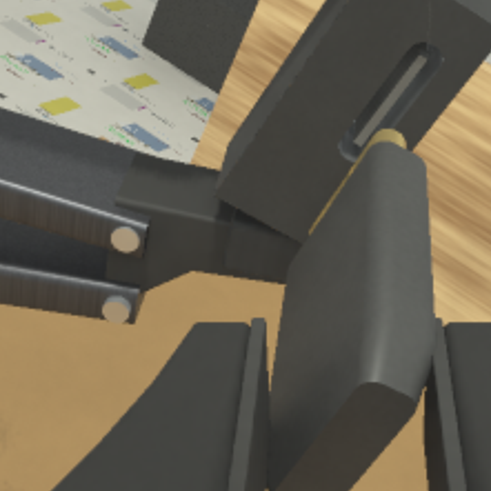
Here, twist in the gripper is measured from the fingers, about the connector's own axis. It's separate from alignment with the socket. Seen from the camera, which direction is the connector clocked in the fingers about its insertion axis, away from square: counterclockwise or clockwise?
clockwise
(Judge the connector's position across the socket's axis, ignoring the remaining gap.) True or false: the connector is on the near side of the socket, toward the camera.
False
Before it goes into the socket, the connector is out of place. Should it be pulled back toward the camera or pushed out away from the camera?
Pulled back
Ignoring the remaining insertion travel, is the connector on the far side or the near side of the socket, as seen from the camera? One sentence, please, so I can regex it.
It is on the far side.
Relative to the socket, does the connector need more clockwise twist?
Yes.
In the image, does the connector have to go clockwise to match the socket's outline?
Yes.
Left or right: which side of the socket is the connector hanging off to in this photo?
left
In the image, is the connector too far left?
Yes
